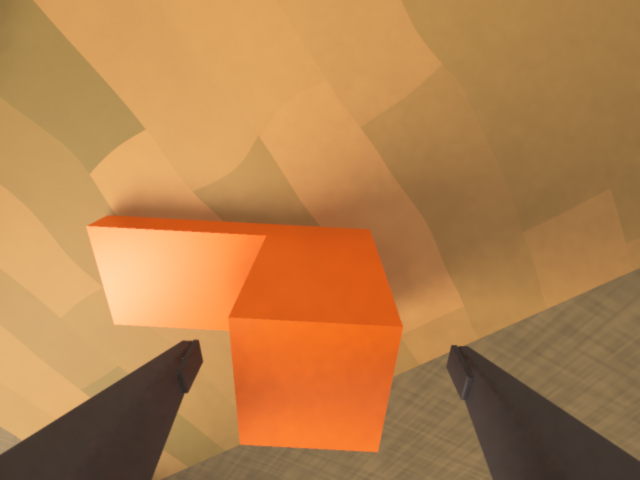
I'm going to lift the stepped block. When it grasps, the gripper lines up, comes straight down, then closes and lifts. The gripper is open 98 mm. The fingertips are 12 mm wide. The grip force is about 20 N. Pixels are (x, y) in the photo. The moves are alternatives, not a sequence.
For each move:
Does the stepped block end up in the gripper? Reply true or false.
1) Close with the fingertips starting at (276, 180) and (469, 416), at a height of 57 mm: false
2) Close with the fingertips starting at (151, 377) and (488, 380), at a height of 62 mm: true
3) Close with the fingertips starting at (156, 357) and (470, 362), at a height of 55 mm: true
